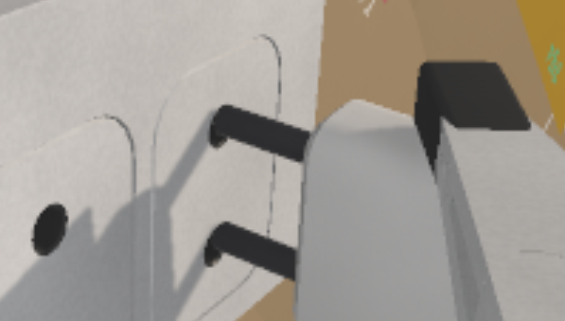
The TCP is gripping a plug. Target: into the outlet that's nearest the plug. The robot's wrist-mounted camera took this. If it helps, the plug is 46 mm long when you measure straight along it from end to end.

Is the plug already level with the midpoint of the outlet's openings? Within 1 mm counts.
yes
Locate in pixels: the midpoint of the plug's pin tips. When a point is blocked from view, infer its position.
(219, 178)
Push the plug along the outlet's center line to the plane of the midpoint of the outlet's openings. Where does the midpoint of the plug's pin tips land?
(216, 177)
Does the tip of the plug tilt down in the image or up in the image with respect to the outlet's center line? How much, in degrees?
up, 2°
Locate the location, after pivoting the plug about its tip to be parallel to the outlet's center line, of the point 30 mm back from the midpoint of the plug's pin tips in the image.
(415, 242)
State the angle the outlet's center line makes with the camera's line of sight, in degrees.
62°
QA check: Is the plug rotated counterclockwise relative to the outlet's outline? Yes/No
Yes
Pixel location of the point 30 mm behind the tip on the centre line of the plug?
(412, 250)
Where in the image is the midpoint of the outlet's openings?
(218, 188)
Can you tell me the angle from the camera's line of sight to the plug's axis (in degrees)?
62°
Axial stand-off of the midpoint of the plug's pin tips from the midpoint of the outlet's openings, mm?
0.5 mm
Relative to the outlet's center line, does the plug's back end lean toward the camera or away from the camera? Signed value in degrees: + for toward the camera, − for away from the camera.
+1
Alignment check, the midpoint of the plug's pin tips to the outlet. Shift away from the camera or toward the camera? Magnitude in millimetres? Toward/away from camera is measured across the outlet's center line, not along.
away, 1.6 mm
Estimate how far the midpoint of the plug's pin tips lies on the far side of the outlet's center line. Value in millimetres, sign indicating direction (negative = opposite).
-1.6
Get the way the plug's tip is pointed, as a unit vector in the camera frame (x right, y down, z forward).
[-0.81, -0.33, 0.48]
